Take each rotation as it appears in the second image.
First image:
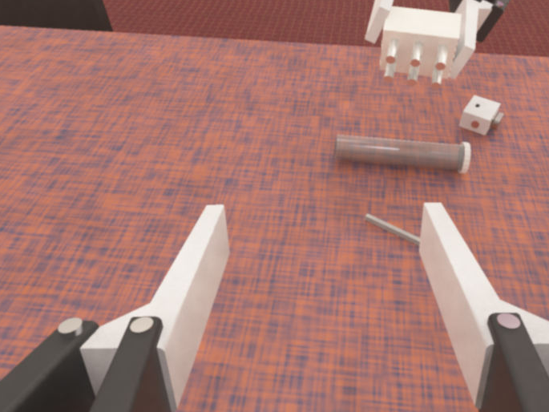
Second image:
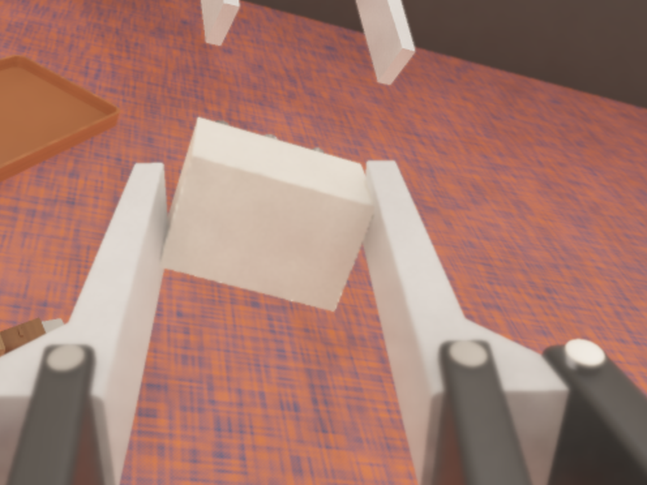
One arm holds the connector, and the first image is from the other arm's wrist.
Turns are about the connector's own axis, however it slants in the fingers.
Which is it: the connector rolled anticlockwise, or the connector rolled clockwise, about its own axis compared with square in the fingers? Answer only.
clockwise
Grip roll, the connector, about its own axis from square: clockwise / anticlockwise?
clockwise
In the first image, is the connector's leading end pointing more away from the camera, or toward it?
toward
